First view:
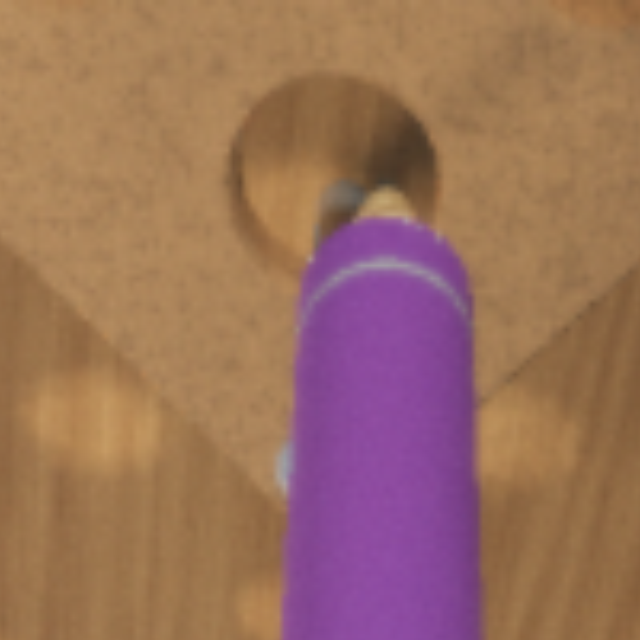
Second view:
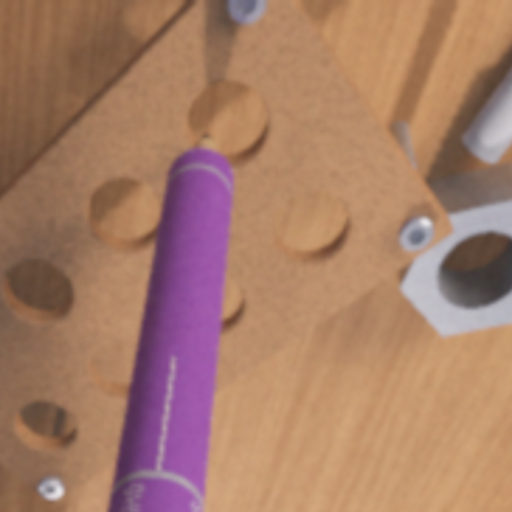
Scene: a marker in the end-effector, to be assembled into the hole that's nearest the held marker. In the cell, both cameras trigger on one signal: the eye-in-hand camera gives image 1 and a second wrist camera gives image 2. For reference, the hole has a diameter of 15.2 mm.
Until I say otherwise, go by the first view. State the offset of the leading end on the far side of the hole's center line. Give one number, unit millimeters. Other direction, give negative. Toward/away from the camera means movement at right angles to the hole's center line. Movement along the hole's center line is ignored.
-1.6
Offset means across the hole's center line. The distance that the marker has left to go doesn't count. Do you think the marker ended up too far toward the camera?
Yes
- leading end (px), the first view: [386, 187]
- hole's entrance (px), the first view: [337, 191]
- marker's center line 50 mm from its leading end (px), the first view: [382, 575]
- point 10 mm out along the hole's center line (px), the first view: [331, 257]
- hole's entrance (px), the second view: [226, 125]
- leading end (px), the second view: [206, 136]
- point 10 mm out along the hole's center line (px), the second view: [225, 151]
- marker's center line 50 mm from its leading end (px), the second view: [186, 286]
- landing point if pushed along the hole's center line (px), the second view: [206, 131]
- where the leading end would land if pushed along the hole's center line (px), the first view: [387, 174]
